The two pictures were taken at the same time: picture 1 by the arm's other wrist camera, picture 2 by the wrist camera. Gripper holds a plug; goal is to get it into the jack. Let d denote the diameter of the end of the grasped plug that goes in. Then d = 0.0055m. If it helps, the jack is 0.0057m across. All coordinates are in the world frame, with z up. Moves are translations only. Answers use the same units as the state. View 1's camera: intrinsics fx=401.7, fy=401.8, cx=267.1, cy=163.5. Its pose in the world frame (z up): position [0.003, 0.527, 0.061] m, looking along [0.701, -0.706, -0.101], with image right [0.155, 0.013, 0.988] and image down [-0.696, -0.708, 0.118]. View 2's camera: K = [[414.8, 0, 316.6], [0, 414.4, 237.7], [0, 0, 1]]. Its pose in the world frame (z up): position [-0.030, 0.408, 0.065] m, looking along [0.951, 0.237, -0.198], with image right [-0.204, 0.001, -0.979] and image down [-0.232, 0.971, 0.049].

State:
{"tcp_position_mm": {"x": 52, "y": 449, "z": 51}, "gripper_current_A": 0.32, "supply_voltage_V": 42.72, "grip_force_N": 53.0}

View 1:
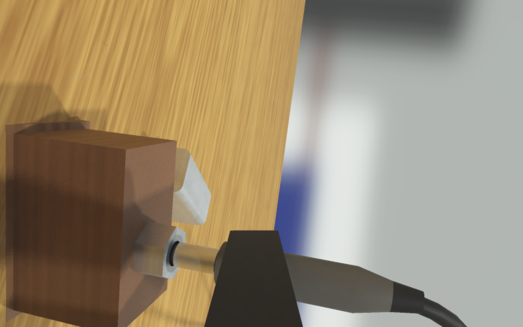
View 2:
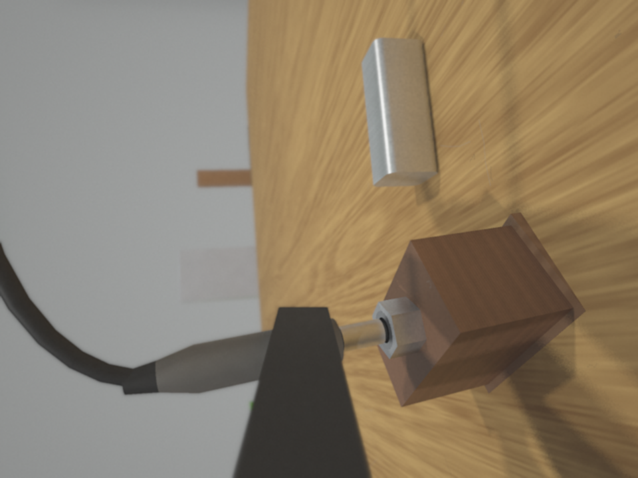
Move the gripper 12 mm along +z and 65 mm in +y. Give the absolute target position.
{"x": 52, "y": 514, "z": 63}
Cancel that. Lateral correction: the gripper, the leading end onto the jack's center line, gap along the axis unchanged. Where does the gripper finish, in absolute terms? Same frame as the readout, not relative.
{"x": 52, "y": 449, "z": 51}
